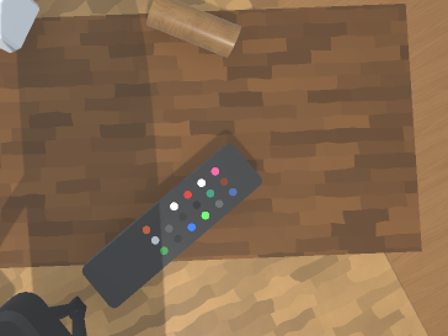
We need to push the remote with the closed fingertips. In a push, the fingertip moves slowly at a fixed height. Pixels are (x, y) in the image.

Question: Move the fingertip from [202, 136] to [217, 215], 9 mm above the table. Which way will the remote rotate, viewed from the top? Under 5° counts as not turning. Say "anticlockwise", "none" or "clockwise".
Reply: clockwise
